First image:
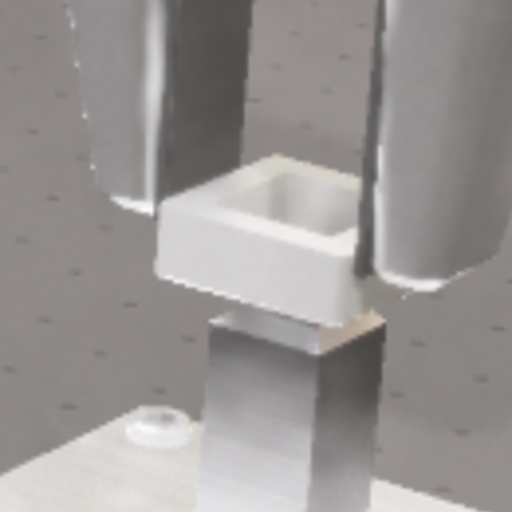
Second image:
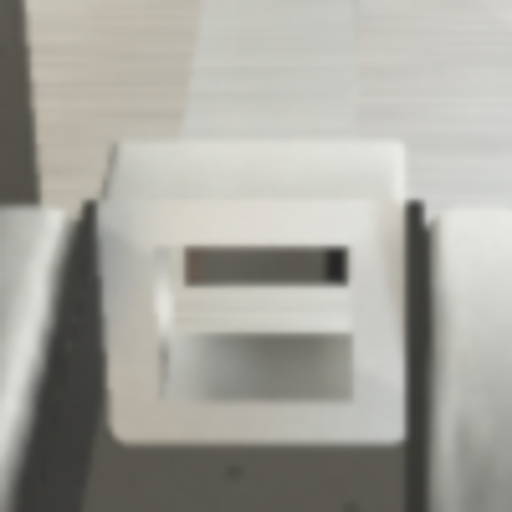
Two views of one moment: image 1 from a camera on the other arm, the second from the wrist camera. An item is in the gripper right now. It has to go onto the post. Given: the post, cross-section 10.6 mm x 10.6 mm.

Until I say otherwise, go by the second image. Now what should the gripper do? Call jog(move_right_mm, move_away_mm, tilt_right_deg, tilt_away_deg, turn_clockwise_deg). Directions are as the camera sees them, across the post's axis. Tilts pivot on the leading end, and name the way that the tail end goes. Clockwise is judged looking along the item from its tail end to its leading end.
jog(0.0, 0.1, 0, 0, 0)
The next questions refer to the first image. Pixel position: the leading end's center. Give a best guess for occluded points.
(302, 275)
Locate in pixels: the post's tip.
(300, 305)
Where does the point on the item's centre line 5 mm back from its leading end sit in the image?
(307, 218)
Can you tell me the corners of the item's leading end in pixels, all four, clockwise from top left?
(151, 275), (268, 223), (450, 275), (338, 330)
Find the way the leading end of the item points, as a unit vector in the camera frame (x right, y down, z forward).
[-0.07, 0.93, 0.36]
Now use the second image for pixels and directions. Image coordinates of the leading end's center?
(261, 258)
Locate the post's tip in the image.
(263, 234)
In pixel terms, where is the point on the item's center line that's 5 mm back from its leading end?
(256, 310)
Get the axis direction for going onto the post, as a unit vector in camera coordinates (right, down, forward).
[0.00, -0.40, 0.92]
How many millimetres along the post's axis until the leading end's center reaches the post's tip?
2.7 mm
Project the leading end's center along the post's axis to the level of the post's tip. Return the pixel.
(263, 232)
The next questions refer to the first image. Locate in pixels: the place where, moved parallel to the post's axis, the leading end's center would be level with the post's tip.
(299, 305)
